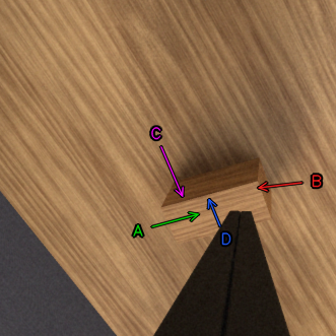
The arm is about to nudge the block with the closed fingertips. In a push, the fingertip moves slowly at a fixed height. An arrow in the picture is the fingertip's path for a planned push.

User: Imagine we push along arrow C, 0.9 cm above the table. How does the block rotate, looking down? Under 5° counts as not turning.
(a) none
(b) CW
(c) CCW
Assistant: c
